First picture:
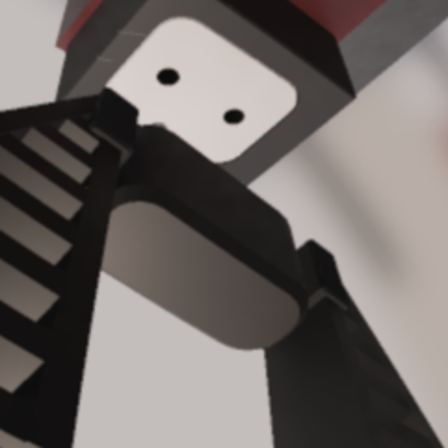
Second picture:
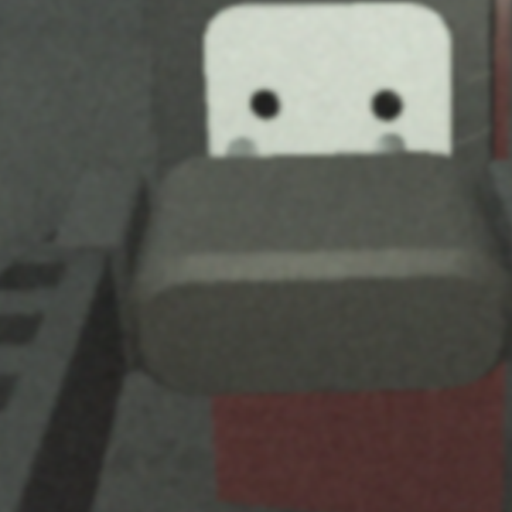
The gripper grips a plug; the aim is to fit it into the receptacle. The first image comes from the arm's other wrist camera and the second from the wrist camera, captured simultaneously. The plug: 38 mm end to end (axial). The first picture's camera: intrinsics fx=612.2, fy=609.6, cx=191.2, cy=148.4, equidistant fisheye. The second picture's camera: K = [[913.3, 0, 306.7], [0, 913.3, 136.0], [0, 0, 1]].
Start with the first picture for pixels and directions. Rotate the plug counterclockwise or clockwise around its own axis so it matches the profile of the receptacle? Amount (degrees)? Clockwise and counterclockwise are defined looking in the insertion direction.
Counterclockwise, 2°
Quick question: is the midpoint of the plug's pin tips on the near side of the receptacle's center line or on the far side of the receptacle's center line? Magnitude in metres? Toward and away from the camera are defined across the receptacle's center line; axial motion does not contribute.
Near side, 0.0030 m
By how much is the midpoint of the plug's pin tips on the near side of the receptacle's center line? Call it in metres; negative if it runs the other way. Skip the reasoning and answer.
0.0030
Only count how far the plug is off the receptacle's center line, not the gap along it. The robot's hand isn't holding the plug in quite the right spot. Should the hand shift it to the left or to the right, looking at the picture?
It should shift it to the right.
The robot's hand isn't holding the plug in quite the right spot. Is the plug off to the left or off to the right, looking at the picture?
It's off to the left.
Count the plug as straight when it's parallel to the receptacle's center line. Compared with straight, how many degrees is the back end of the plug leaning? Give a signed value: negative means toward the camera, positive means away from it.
-18°
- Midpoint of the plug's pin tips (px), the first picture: [196, 159]
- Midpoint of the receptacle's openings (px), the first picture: [202, 97]
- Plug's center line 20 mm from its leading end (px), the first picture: [197, 215]
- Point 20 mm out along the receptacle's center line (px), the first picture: [205, 161]
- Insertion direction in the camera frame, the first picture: [-0.02, -0.70, 0.71]
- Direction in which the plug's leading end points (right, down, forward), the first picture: [0.00, -0.45, 0.89]
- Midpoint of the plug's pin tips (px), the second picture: [316, 148]
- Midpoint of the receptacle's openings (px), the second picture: [325, 105]
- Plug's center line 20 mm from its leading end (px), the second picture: [318, 231]
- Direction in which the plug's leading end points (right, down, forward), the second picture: [0.00, -0.45, 0.89]
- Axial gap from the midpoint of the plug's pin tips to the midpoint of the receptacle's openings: 0.0224 m
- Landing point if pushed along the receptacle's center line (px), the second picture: [346, 112]
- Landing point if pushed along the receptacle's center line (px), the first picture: [193, 87]
